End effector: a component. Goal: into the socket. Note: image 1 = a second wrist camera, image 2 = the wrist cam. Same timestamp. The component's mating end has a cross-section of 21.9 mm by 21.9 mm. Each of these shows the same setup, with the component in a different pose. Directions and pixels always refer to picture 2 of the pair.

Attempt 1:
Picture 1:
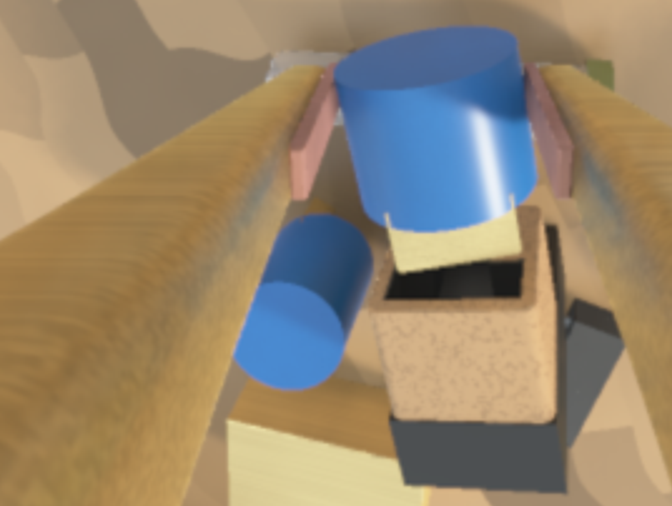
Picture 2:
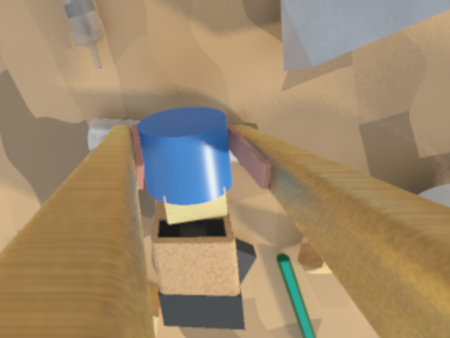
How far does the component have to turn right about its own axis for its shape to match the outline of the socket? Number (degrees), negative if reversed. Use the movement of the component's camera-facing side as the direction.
-11

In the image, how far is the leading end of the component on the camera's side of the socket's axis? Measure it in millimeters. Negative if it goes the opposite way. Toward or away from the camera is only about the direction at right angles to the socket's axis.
2.7

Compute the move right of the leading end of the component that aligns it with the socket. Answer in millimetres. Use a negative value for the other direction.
-1.0
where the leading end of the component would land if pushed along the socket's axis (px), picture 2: (193, 219)

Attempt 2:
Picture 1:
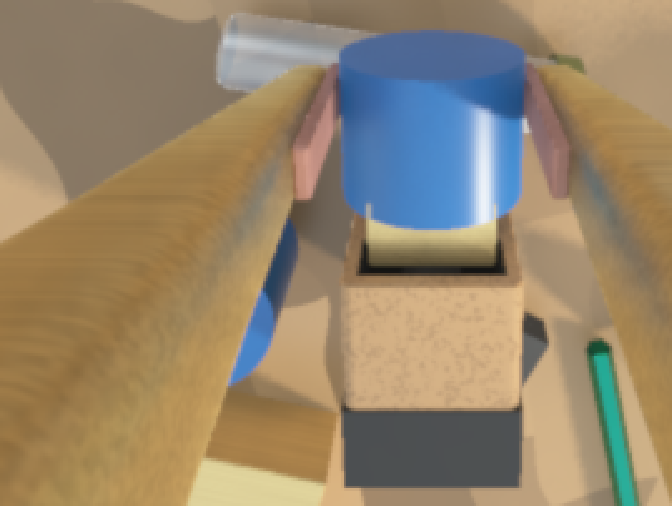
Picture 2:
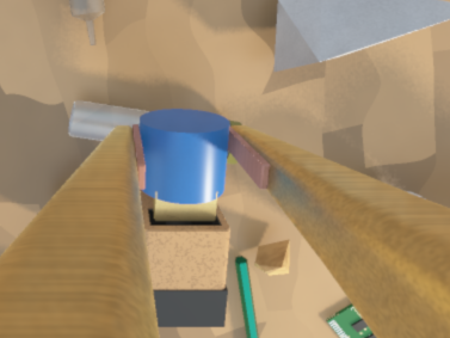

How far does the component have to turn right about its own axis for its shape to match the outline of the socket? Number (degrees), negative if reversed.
0

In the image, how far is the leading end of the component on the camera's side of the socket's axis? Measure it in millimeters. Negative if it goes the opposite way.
0.0

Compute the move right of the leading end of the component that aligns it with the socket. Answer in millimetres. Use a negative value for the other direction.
0.0
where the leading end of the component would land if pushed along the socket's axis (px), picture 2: (179, 205)

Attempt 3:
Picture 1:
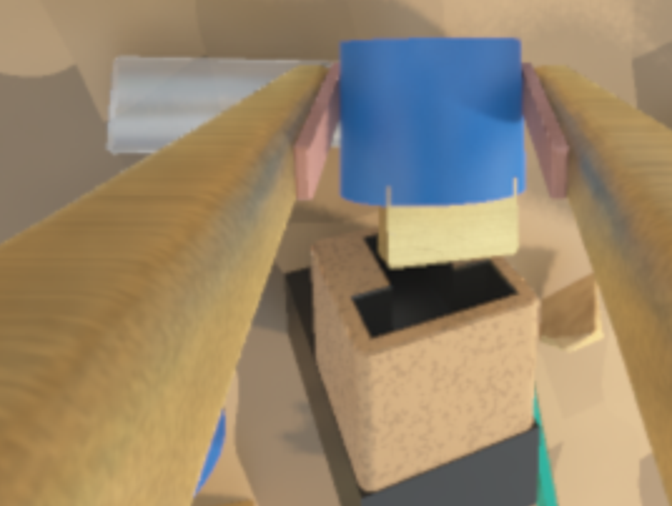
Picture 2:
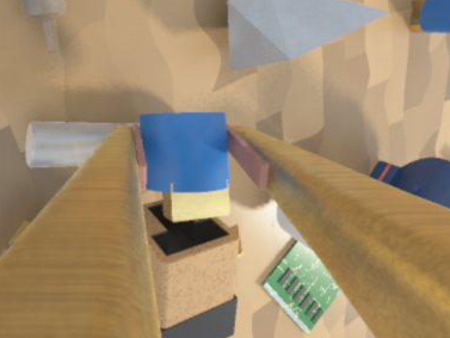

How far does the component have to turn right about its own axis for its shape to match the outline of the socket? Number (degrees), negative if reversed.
6

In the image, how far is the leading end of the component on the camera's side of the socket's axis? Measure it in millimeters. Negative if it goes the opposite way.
-2.1

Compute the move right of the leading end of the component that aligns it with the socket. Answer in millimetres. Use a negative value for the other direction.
-2.6
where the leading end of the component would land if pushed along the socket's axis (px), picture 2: (185, 219)
